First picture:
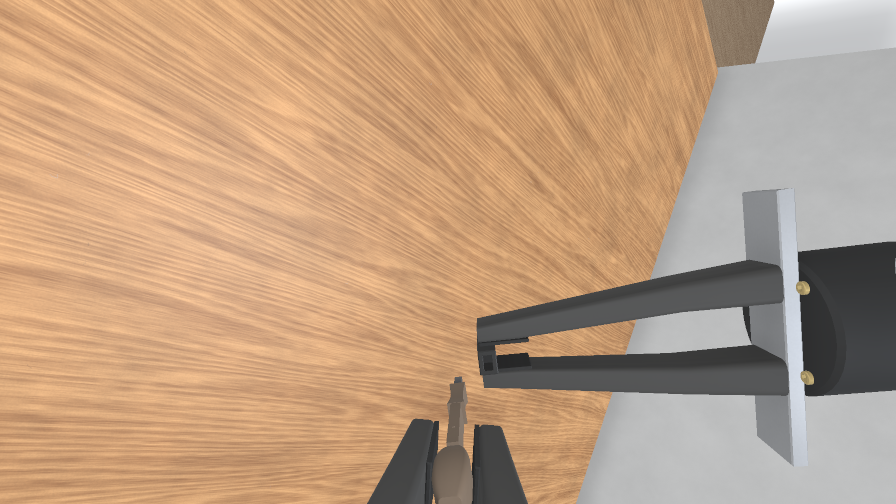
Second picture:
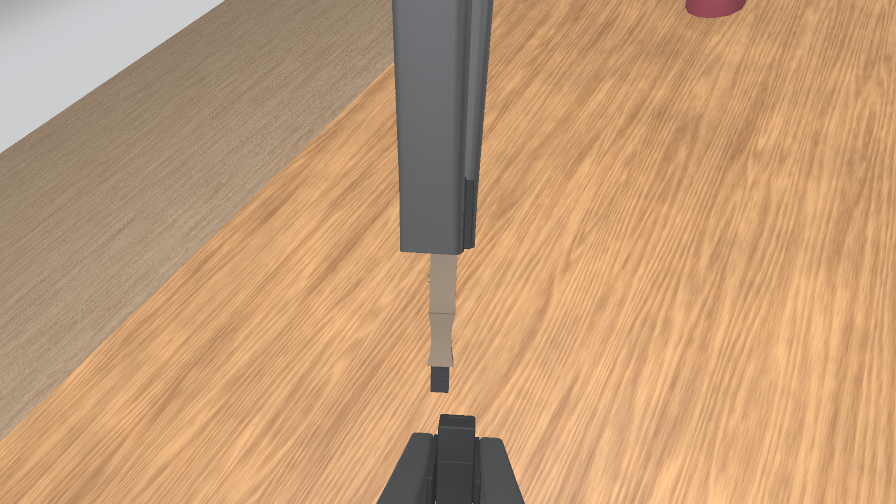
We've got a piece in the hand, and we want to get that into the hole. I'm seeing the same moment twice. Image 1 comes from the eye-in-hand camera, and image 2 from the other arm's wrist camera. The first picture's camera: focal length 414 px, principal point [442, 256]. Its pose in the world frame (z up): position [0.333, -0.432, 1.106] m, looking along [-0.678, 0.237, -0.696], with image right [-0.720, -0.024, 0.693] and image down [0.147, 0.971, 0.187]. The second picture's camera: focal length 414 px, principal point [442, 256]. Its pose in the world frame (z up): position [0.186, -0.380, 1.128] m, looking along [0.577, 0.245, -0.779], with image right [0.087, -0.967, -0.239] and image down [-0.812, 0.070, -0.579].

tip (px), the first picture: [459, 383]
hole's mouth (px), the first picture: [487, 363]
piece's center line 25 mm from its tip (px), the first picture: [457, 413]
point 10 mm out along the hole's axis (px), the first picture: [488, 372]
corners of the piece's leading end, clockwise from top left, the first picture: [454, 377], [461, 376], [464, 389], [456, 390]
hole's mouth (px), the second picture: [457, 420]
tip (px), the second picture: [439, 390]
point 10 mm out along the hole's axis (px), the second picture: [458, 386]
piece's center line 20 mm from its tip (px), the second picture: [441, 327]
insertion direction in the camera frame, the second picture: [-0.03, 0.99, 0.11]
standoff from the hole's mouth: 2.9 mm
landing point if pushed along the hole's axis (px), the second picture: [439, 399]
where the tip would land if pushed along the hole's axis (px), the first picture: [459, 380]
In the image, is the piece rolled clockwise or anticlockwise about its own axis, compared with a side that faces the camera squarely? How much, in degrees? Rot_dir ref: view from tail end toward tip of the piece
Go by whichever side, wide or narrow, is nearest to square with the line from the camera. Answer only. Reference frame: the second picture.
2° clockwise
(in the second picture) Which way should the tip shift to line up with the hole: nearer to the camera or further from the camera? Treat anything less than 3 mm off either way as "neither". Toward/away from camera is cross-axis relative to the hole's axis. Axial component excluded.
nearer
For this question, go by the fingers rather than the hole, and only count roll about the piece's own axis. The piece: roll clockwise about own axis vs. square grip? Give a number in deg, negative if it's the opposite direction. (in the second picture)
-12
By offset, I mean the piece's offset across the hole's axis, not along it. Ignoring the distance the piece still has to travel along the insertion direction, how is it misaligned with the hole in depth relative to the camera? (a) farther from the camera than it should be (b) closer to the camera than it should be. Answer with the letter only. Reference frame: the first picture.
a
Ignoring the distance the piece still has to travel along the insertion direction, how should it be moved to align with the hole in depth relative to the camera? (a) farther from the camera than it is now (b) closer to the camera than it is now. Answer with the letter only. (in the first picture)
b
